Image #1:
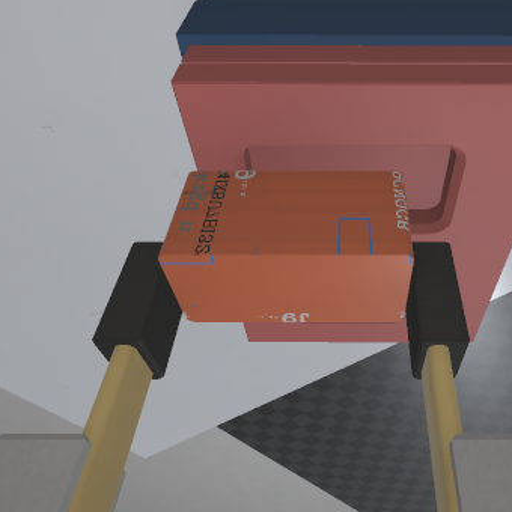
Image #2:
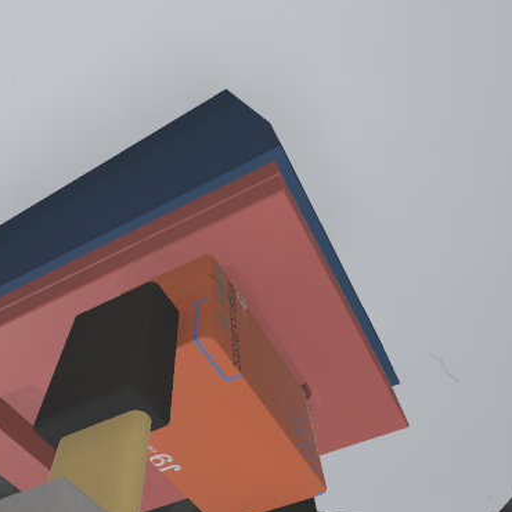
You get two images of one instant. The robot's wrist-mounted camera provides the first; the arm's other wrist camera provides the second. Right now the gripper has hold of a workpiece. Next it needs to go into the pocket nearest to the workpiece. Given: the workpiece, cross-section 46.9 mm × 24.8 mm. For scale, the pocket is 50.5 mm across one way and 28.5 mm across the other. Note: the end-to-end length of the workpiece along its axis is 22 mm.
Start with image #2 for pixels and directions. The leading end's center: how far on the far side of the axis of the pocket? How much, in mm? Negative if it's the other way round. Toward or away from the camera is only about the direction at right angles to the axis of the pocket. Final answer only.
-11.9

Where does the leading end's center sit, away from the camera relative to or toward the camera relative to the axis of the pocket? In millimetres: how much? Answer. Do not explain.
toward, 11.9 mm

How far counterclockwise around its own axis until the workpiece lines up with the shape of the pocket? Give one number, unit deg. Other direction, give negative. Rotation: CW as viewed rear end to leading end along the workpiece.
0

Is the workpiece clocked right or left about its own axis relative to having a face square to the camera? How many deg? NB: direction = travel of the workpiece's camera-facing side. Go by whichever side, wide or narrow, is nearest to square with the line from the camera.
left, 28°

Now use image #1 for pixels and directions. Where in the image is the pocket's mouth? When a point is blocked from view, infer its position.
(349, 193)

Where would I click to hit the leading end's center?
(299, 208)

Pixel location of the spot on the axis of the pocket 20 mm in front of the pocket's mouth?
(350, 261)

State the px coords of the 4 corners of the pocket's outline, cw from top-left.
(239, 150), (460, 151), (442, 229), (255, 228)

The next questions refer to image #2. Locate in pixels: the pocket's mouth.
(225, 362)

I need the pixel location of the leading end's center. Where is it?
(213, 351)

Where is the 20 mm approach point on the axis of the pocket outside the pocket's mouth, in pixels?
(228, 439)

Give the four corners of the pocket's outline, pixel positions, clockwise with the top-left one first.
(120, 316), (228, 267), (317, 404), (223, 437)

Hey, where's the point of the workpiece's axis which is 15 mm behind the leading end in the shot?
(214, 411)

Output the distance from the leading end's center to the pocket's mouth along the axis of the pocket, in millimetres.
7.5 mm

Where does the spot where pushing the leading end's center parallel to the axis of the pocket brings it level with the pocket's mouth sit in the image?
(213, 327)

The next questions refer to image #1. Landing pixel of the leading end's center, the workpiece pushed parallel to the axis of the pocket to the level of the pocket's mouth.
(301, 184)

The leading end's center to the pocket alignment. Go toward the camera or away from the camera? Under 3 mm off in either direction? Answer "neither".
neither

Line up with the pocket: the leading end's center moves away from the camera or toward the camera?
away
